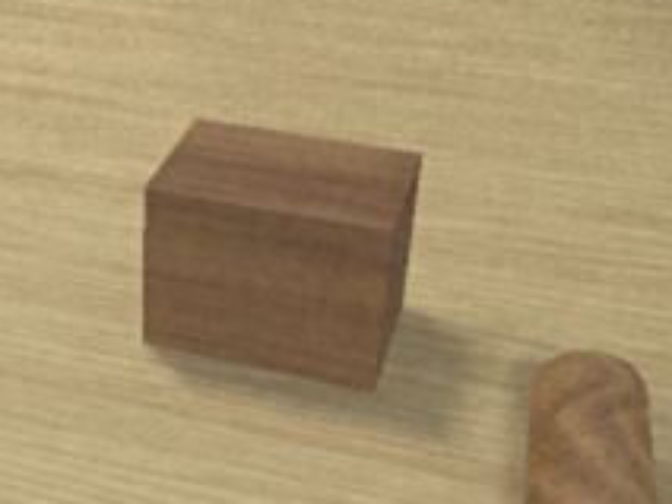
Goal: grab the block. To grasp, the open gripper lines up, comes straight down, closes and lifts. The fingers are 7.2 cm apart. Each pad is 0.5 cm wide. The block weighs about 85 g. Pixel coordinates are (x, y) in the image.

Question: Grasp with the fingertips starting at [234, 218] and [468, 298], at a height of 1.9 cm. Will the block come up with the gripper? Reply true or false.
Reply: false
